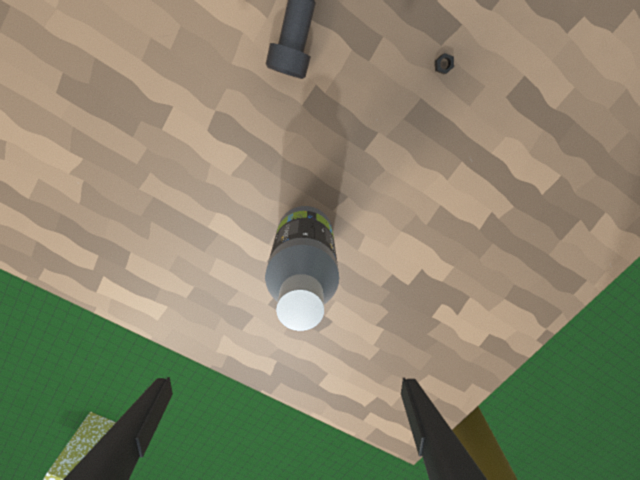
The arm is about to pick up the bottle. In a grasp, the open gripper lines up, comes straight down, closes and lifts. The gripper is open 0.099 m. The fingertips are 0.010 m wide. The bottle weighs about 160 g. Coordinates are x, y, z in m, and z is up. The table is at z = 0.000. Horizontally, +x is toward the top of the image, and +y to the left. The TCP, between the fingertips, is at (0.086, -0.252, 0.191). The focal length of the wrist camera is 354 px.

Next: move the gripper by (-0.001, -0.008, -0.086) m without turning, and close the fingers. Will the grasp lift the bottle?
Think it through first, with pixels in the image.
Open fingertips: (233, 287) and (384, 288)
Their height above the table: 0.105 m
Way in: clear.
The fingers overlap it by 0.026 m from their tips.
Width at the pads: 0.033 m
Once gripped, the pads press on it about 35° from head-on.
Weight: about 160 g
Center of mass: (303, 257), 0.001 m horizontally from the middle of where it's gripped
The pads can hold that.
Answer: Yes.

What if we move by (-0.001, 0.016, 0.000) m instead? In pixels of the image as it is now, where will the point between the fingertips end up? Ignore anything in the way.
(250, 387)

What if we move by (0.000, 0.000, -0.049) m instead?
(293, 319)

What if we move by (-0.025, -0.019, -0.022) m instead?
(329, 390)

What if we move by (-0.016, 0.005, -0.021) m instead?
(280, 379)
